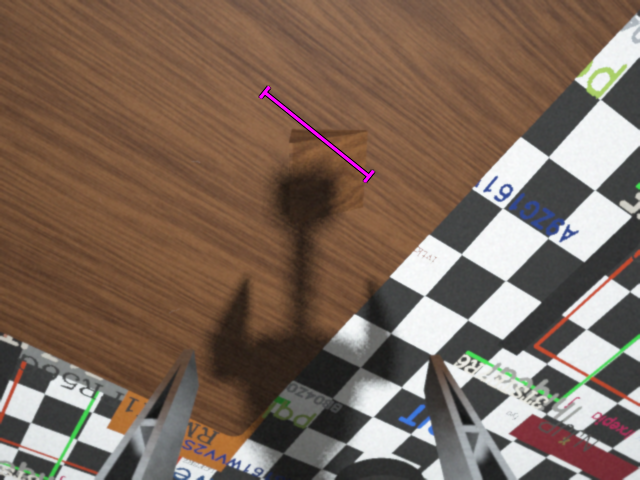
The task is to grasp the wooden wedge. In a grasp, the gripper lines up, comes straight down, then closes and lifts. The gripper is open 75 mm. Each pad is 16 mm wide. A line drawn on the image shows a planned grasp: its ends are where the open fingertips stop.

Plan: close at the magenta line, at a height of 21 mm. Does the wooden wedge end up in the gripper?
No.

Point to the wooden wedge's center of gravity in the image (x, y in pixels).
(318, 174)
